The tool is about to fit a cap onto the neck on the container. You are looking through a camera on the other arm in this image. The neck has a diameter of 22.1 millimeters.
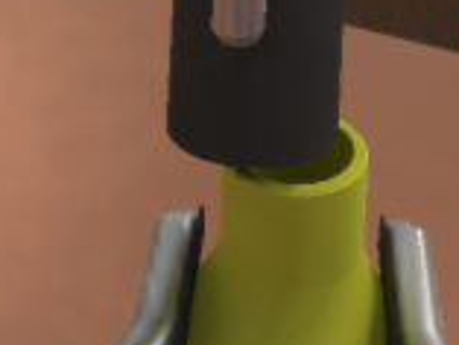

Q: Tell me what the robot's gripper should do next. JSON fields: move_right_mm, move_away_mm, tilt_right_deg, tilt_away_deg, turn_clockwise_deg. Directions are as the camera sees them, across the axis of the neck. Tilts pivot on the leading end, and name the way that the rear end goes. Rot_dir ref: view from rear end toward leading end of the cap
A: {"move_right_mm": 6.5, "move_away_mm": -1.3, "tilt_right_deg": -1, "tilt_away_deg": -8, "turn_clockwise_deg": 0}
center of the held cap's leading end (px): (252, 127)
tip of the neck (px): (294, 145)
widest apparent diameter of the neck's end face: 140 px
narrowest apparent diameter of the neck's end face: 83 px
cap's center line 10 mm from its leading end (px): (255, 61)
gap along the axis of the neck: 1.9 mm
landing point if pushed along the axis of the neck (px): (252, 139)
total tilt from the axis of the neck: 8 degrees
